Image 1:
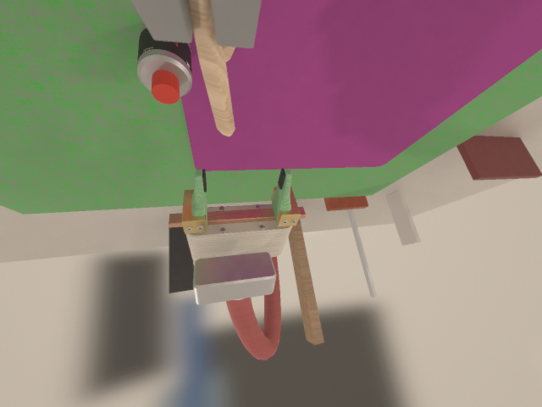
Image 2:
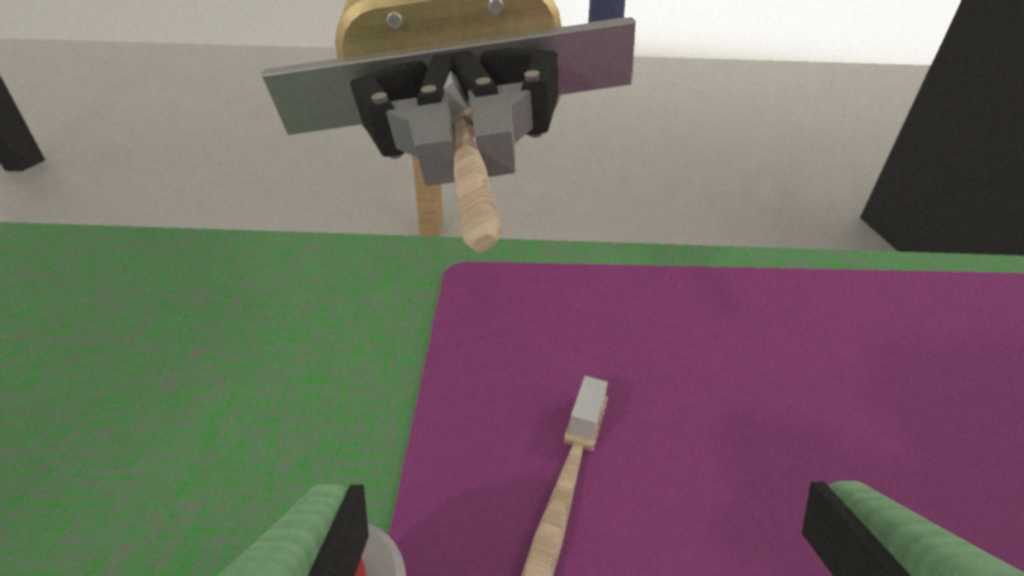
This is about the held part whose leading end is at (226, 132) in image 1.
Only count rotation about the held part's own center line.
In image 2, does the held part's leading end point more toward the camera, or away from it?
toward
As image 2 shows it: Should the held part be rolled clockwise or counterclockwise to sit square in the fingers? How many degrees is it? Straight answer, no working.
22° clockwise
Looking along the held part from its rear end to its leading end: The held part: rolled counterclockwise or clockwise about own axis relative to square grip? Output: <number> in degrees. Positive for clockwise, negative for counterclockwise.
+22
